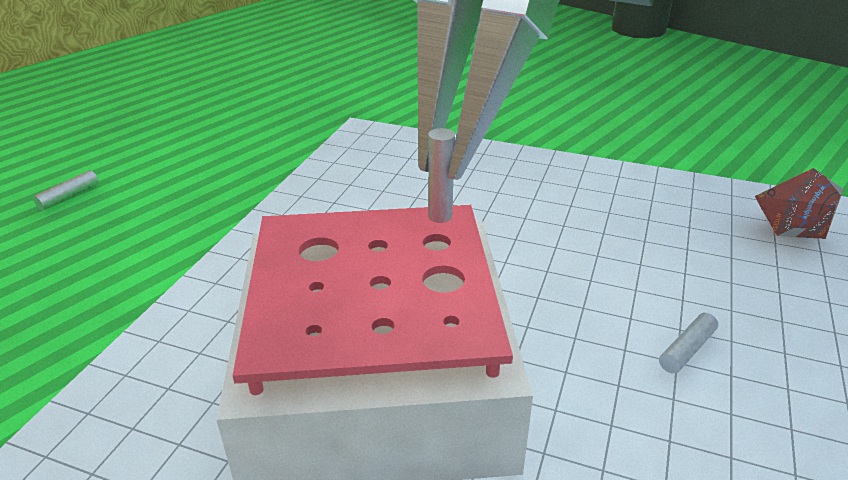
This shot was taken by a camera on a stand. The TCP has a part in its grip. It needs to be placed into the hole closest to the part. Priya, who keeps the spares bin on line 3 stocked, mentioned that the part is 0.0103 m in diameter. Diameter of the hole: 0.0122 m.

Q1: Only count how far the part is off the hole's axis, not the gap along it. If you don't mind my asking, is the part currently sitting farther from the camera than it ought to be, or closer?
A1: farther
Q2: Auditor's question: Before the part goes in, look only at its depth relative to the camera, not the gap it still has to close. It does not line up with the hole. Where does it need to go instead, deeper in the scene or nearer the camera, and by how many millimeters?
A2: Nearer the camera, 2.5 mm
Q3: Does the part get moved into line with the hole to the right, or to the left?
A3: left
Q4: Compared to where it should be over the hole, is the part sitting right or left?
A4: right
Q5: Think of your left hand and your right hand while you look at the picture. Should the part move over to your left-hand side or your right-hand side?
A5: It should move over to the left-hand side.
